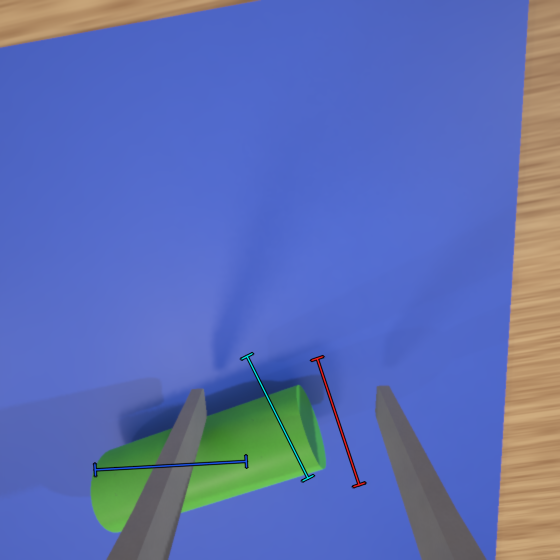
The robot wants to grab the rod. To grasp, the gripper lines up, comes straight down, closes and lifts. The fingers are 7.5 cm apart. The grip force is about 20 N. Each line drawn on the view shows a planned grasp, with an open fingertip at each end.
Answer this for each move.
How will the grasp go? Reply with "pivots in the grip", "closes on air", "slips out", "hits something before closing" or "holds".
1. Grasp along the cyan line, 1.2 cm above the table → holds
